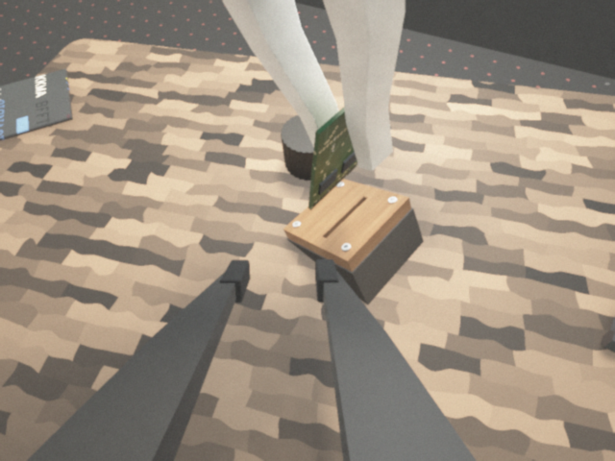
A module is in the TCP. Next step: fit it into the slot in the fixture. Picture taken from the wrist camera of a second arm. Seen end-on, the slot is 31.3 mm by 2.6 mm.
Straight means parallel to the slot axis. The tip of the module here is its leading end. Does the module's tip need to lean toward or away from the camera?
It needs to lean toward the camera.

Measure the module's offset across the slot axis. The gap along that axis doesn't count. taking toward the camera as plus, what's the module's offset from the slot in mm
+6.7 mm

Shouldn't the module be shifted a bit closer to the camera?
No

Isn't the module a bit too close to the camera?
Yes

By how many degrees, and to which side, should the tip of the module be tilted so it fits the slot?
16.2° to the right
